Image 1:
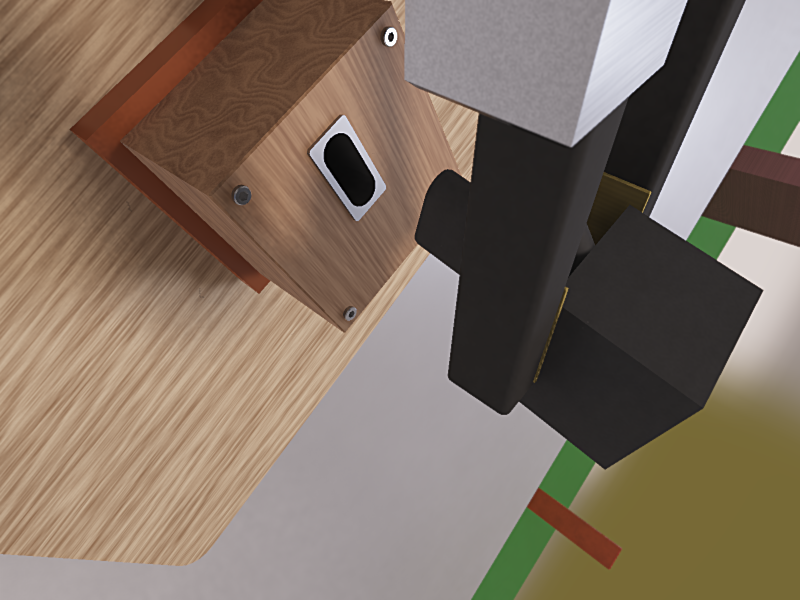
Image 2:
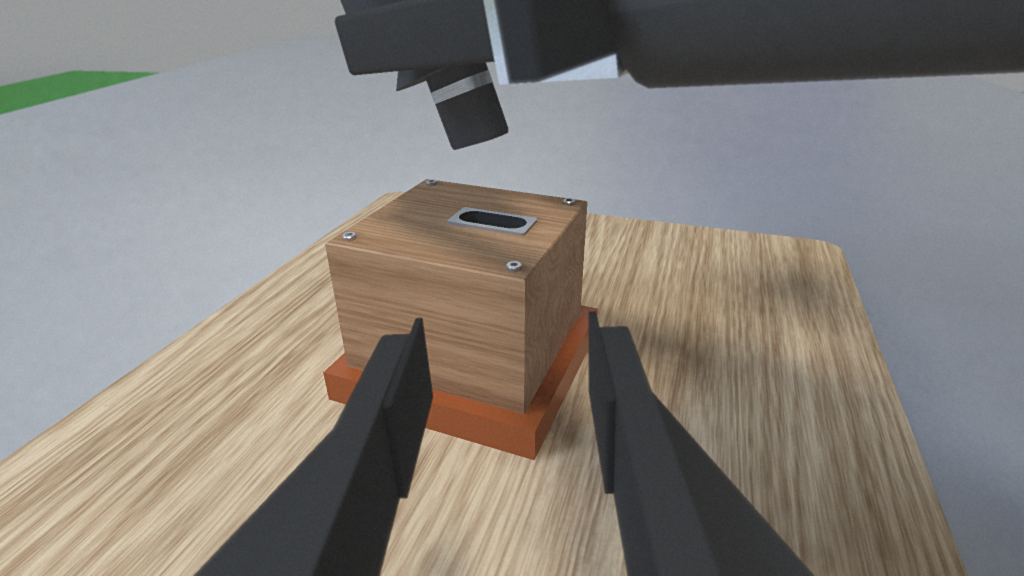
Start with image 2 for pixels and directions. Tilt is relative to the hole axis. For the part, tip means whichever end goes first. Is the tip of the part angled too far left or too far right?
Too far right
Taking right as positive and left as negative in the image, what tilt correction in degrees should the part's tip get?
-19°
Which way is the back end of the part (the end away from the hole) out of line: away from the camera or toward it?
Away from the camera
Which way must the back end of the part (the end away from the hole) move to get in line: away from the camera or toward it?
Toward it
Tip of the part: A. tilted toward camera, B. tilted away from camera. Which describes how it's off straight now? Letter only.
A
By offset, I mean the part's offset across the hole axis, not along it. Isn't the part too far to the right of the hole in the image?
No
